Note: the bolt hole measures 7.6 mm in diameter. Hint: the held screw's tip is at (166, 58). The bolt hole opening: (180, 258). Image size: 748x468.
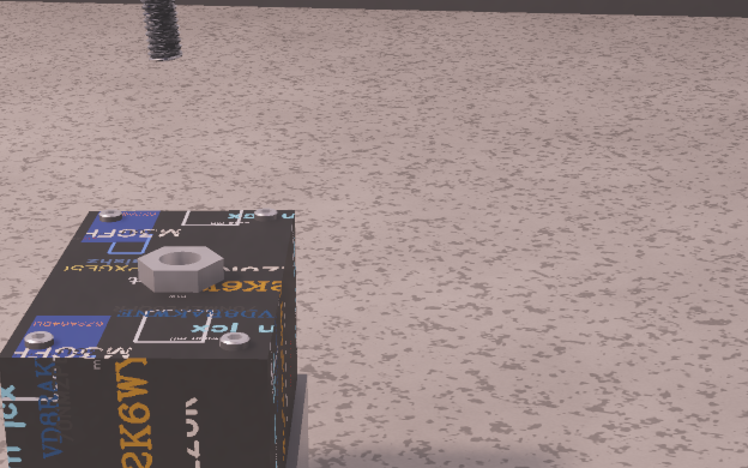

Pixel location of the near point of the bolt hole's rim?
(180, 265)
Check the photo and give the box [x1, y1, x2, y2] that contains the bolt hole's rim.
[158, 251, 201, 265]
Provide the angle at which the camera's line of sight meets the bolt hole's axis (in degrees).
72°
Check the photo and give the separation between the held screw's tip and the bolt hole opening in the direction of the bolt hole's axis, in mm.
35.3 mm
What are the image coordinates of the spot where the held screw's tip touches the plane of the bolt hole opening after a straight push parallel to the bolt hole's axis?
(175, 258)
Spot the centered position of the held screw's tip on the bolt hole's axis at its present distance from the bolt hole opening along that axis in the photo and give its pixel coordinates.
(170, 58)
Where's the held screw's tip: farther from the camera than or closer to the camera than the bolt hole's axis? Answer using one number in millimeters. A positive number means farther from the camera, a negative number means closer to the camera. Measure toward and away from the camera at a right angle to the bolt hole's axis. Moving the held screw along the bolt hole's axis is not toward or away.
-0.1
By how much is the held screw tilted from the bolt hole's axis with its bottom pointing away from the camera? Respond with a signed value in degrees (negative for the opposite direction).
0
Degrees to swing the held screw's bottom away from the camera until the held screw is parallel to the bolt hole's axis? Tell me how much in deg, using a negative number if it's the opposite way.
0
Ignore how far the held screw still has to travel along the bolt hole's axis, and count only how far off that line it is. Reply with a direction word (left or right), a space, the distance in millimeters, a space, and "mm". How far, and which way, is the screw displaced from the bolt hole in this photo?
left 0.8 mm
